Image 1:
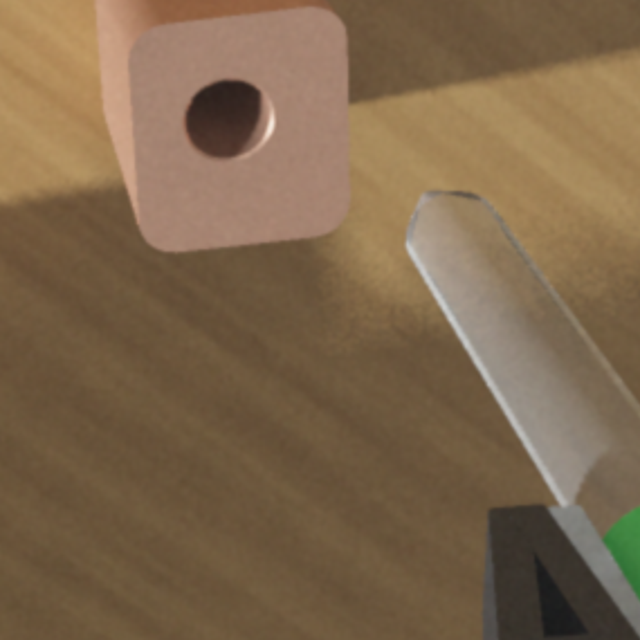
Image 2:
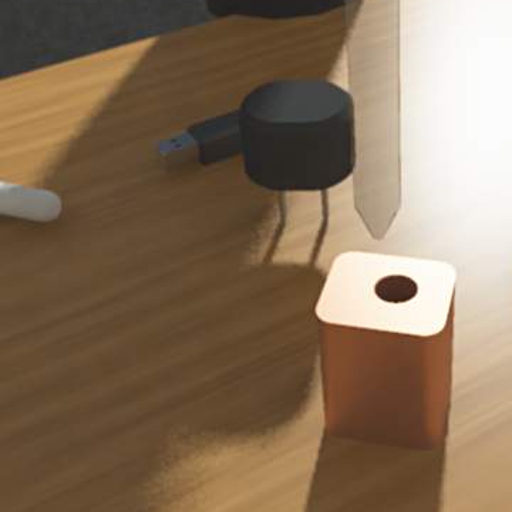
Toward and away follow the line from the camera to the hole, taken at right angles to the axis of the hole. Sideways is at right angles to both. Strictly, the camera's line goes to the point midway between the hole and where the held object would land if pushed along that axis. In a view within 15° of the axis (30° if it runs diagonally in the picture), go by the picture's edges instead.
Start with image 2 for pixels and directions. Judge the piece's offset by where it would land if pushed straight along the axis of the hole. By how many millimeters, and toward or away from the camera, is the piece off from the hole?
15 mm toward the camera.
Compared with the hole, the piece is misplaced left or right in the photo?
Left
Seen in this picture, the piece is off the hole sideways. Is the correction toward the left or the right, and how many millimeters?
Toward the right, 3 mm
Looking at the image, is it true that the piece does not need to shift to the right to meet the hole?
No
